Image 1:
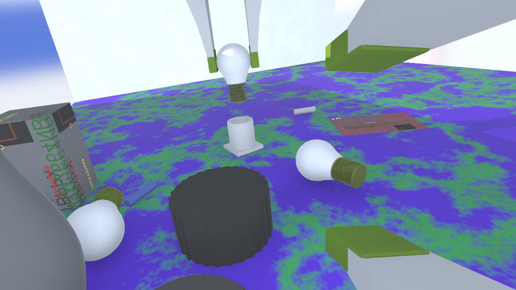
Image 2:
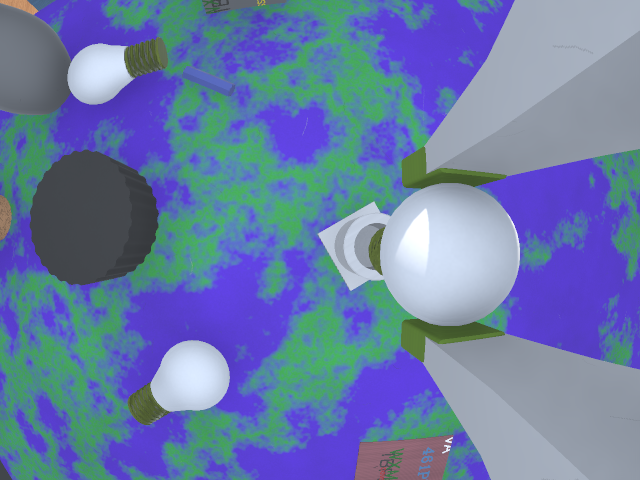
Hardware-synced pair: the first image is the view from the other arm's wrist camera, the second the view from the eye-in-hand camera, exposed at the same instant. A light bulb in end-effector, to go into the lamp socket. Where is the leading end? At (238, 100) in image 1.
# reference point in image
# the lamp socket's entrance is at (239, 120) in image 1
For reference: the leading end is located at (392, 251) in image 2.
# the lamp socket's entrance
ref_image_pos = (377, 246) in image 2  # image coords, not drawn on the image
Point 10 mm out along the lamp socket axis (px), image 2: (384, 247)
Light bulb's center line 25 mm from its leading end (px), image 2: (427, 253)
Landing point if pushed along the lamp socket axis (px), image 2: (377, 250)
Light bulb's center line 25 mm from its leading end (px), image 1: (235, 73)
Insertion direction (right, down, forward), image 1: [0.10, 0.92, 0.38]
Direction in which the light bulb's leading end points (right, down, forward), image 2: [-0.14, 0.00, 0.99]
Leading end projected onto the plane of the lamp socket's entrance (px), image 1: (241, 120)
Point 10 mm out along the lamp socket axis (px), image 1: (238, 110)
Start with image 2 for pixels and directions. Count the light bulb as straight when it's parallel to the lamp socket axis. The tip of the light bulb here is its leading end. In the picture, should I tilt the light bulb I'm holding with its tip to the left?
No
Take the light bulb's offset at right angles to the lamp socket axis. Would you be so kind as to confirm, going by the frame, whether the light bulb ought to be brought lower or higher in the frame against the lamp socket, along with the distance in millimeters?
Higher, 1.3 mm
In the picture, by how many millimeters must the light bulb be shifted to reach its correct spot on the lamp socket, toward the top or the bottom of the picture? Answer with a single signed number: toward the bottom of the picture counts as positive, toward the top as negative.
-1.3 mm
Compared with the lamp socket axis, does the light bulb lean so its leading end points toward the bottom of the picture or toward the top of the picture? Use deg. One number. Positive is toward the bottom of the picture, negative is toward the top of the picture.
0
